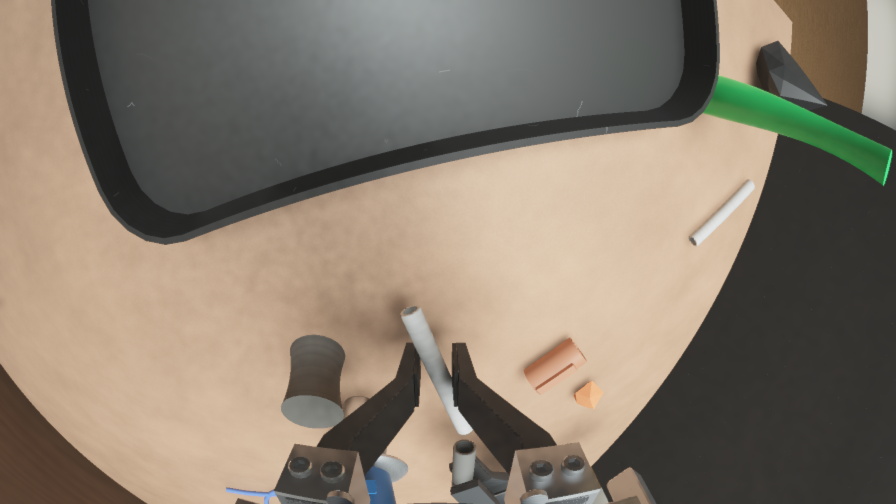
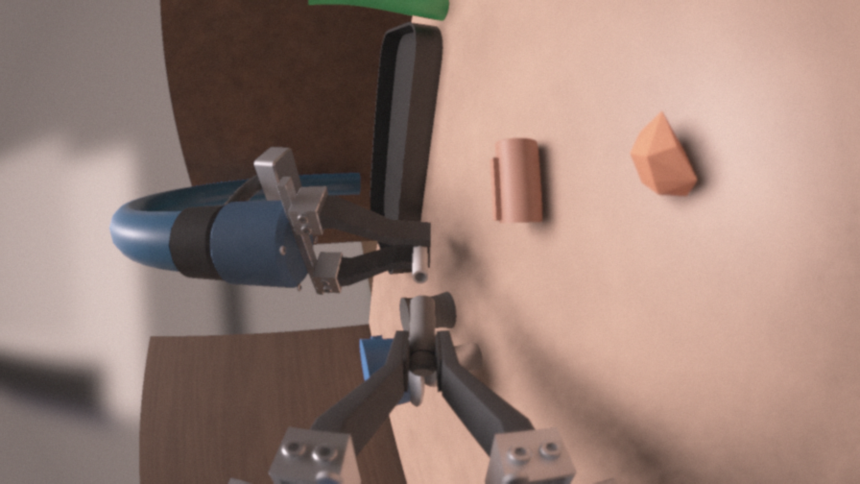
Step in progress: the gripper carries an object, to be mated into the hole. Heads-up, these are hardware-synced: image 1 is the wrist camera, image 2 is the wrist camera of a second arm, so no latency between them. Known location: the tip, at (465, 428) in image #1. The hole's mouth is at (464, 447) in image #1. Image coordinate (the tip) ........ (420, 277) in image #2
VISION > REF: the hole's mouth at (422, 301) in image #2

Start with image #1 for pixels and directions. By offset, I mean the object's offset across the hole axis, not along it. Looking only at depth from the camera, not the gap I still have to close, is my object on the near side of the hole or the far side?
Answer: It's on the near side.
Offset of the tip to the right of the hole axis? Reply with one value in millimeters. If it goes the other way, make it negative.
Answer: -0.4
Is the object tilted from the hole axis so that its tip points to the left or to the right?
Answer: right
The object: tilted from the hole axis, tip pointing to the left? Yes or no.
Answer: no
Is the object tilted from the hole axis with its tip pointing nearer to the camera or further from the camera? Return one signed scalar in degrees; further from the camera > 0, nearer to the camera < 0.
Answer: 3
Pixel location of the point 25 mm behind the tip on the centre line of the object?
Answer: (446, 390)
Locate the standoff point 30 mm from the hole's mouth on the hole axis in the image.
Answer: (467, 403)
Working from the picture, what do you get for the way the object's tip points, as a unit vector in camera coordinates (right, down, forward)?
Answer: [0.34, 0.90, 0.27]
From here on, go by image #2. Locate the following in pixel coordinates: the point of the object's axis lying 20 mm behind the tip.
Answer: (420, 258)
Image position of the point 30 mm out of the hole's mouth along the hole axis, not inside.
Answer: (422, 255)
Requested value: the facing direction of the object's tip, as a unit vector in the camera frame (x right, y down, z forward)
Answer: [0.00, 0.42, -0.91]
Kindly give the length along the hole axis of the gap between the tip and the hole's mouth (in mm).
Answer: 15.3
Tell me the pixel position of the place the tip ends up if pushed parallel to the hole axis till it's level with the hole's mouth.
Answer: (420, 302)
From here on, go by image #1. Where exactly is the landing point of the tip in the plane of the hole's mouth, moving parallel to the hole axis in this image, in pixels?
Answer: (463, 448)
